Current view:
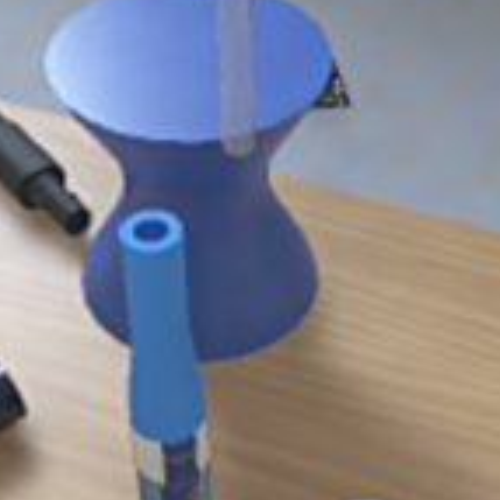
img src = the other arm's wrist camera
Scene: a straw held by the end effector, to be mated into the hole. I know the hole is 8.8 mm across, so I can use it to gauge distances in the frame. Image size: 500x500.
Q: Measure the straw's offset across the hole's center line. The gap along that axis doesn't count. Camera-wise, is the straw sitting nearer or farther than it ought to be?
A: nearer
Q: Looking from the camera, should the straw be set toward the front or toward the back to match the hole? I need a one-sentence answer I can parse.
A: It should be set toward the back.
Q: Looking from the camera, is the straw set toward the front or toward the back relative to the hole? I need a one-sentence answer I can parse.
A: It is set toward the front.
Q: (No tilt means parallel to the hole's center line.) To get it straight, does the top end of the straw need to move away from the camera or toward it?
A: Toward
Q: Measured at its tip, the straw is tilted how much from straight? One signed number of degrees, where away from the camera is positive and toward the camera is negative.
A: -3°
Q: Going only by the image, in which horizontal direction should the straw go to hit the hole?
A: Leftward
